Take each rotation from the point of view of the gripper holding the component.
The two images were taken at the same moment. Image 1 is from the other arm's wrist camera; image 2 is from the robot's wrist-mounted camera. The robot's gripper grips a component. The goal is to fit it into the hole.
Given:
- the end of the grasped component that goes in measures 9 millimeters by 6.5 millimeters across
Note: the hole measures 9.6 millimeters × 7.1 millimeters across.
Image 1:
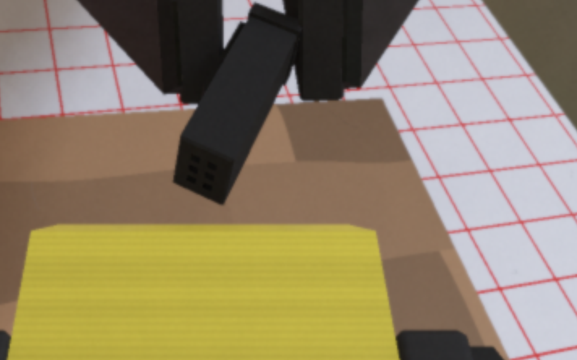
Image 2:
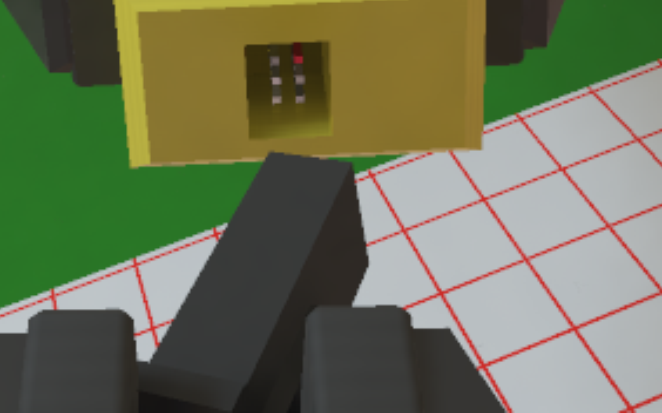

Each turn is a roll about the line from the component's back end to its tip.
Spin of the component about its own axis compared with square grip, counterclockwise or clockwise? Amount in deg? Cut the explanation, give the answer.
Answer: 10.2 deg counterclockwise
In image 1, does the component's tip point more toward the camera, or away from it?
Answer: toward
